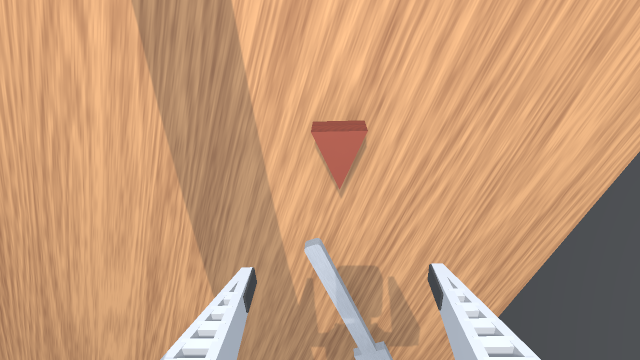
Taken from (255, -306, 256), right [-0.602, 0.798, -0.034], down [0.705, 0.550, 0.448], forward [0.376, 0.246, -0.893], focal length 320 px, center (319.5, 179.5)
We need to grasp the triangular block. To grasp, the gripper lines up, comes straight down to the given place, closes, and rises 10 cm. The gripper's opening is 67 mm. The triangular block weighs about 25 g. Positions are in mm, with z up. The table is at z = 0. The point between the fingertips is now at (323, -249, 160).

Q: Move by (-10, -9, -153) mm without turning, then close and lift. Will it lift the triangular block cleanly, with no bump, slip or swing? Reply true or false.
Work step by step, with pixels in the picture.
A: Open fingertips: (293, 126) and (377, 122)
Their height above the table: 8 mm
Way in: clear.
The fingers overlap it by 20 mm from their tips.
Width at the pads: 41 mm
Once gripped, the pads press on it head-on.
Weight: about 25 g
Center of mass: (339, 145), 16 mm horizontally from the middle of where it's gripped
The pads can hold that.
Answer: true
